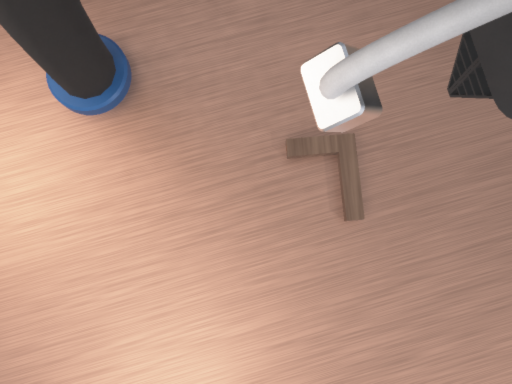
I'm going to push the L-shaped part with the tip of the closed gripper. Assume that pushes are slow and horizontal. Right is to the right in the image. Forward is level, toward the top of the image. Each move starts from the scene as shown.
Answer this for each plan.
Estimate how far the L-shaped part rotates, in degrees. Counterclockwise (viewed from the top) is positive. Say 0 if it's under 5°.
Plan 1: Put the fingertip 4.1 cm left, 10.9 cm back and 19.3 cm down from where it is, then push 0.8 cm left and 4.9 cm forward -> 0
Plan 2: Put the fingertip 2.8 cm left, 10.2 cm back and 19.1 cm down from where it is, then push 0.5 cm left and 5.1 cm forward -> 9
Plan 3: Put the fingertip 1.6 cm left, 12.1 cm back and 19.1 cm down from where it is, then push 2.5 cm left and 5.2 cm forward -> 0
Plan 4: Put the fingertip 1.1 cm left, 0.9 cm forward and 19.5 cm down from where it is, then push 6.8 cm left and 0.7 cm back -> 42
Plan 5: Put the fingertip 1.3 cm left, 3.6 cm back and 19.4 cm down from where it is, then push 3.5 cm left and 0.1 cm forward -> -15
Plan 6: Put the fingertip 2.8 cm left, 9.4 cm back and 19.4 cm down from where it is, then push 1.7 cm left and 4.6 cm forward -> 0
